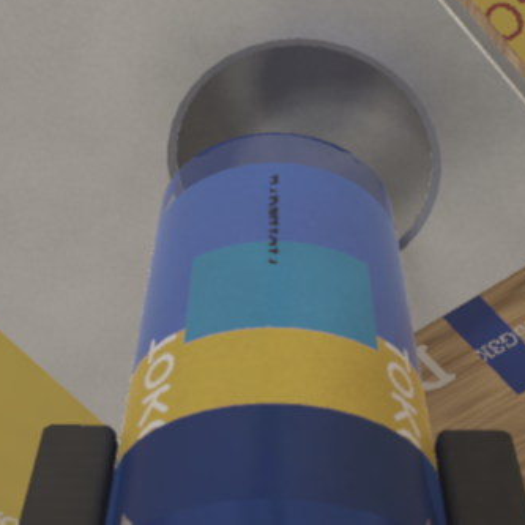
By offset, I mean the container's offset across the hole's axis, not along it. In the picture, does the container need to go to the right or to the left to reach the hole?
It needs to go to the right.

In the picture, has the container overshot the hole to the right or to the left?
It has overshot to the left.

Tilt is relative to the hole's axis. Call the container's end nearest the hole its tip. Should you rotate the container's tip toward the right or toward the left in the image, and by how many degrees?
Toward the right, 8°

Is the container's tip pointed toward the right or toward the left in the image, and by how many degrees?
Toward the left, 8°

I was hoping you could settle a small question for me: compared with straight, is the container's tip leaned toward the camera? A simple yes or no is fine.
Yes

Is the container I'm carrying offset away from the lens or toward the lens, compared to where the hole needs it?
It's offset away from the lens.

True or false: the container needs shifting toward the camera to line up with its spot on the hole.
True
